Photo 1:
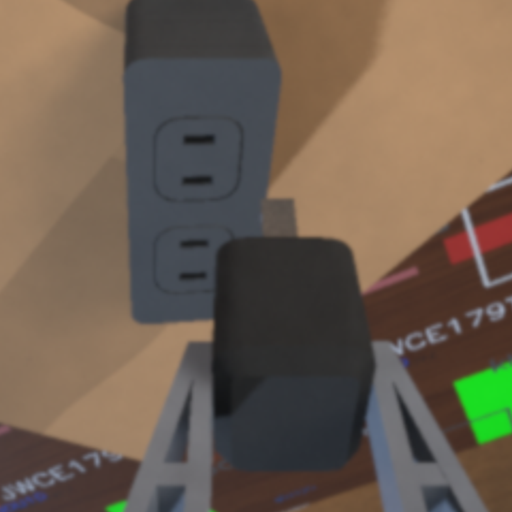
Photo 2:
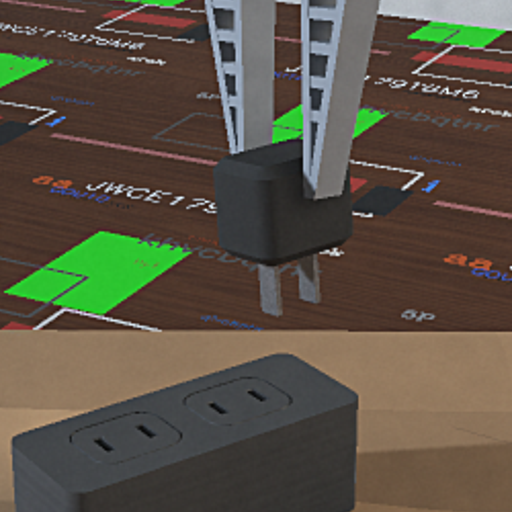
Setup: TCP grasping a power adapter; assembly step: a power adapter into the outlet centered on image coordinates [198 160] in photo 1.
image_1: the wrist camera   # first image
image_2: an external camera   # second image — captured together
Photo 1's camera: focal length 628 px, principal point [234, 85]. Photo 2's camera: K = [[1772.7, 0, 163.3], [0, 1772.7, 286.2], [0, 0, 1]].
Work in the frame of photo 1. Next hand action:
Swing the power adapter's back end 7° right, pivoting on its leading end. Roll it 4° clockwise, as seen from its back end. Move the power adapter 14.1 mm left and 5.1 mm farther from the camera. Then slide it straight in.
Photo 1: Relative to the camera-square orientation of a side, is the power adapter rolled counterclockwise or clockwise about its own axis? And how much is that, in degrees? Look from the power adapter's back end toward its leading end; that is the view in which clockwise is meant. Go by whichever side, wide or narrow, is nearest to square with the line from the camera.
clockwise, 5°
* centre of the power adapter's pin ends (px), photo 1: [276, 223]
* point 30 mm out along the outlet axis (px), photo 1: [210, 255]
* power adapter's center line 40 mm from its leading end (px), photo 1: [291, 421]
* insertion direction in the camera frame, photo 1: [-0.13, -0.54, 0.83]
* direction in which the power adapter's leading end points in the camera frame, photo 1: [0.00, -0.53, 0.85]
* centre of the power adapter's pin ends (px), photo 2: [291, 307]
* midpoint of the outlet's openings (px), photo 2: [237, 400]
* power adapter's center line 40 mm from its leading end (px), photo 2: [280, 155]
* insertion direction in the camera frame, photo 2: [0.02, 0.91, 0.41]
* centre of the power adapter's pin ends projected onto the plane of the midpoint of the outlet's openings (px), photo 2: [290, 411]
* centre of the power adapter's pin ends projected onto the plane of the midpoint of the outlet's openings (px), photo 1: [252, 133]
